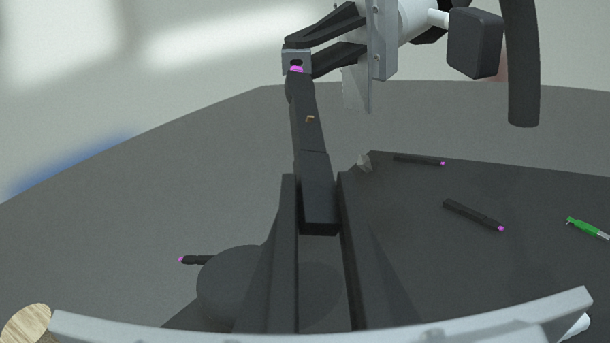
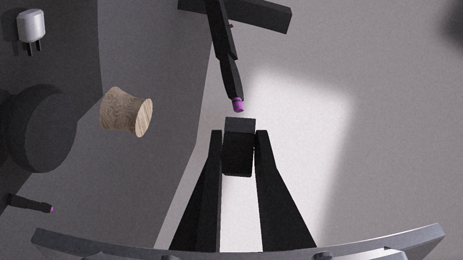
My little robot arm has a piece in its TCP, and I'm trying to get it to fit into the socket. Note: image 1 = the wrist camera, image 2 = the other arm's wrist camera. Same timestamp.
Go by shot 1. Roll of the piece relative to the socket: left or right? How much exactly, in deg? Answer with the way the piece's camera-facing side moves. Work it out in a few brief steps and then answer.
Across its tip, its midline runs from (290, 68) to (302, 70)
Matched to the socket, that would run from (290, 69) to (302, 68)
So it's rolled about 16° right
Answer: 16° right
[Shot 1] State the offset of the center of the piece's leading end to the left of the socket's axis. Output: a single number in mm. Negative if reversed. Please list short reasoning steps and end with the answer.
Tip at (296, 69), socket at (296, 63)
Gap along the axis ≈ 5.6 mm
Pushed straight in, it lands at (296, 66)
Its miss has a component of 0.0 px right
Scale that way ≈ 1.91 px/mm
Offset = 0.0 / 1.91 = 0.0 mm
Answer: 0.0
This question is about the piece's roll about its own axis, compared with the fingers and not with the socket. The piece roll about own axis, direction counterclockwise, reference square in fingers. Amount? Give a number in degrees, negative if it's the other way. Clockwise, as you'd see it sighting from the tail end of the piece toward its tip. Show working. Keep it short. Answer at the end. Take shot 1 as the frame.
Across its tip, its midline runs from (290, 68) to (302, 70)
Square in the fingers, that would run from (290, 69) to (302, 68)
So it's rolled about 17° clockwise
Answer: -17
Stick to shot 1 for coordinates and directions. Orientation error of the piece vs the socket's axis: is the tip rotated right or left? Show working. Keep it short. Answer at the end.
Tip at (296, 69)
50 mm back along its center line: (307, 136)
If it were straight, that would be at (296, 105)
The difference has a component of 11.1 px right
At about 2.62 px/mm, that's 11.1 / 2.62 = 4.2 mm
Its tail end leans asin(4.2 / 50) = 5° that way, so its tip points left
Answer: left
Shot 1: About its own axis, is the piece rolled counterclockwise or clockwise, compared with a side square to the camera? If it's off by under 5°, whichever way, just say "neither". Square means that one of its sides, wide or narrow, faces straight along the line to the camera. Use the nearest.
clockwise
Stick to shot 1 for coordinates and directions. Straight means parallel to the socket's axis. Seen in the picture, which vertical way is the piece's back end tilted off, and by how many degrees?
Down, 16°
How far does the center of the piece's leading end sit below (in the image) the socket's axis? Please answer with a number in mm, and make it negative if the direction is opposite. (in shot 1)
1.6
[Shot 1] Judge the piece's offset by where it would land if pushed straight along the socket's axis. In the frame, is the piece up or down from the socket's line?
It's down from the line in the frame.
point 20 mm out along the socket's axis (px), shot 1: (296, 74)
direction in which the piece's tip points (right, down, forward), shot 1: [-0.10, -0.75, 0.65]
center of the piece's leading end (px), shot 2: (238, 110)
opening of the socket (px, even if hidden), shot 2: (241, 122)
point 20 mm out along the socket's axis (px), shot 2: (244, 83)
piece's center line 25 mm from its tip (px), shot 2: (228, 63)
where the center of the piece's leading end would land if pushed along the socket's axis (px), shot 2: (237, 122)
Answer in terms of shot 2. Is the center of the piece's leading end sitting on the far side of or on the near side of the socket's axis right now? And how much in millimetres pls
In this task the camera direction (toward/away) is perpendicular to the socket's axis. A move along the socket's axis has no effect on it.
0.1 mm to the far side
